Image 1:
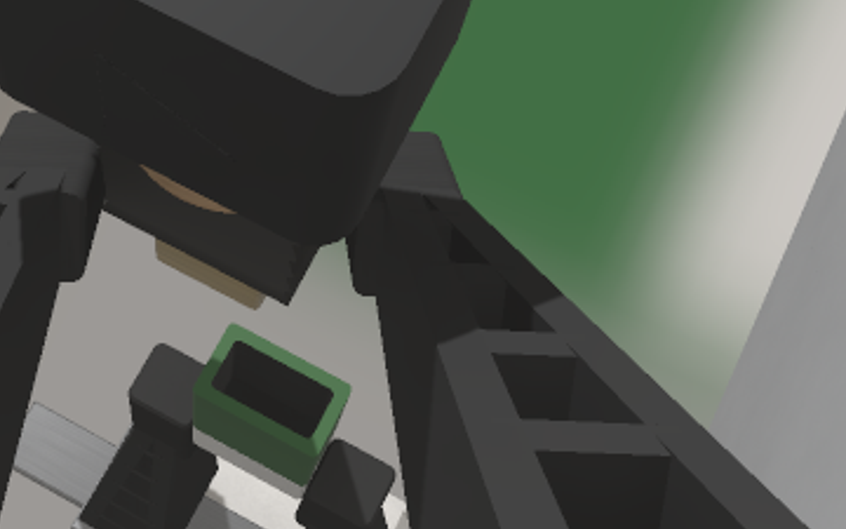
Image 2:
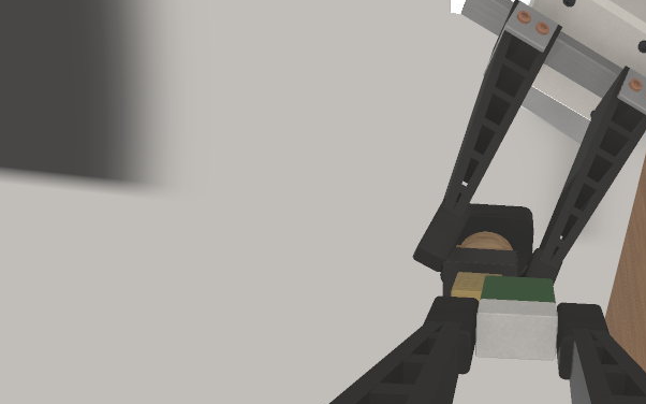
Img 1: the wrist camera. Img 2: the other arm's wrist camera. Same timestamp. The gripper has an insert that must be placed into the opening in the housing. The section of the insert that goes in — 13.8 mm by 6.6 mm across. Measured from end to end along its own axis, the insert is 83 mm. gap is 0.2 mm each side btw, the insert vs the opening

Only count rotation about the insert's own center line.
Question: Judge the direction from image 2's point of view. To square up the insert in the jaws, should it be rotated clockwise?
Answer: yes

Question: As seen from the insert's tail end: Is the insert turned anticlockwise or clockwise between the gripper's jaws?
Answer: clockwise

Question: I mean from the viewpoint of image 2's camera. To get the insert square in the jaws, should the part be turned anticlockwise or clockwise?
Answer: clockwise

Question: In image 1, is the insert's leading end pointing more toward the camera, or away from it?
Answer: away
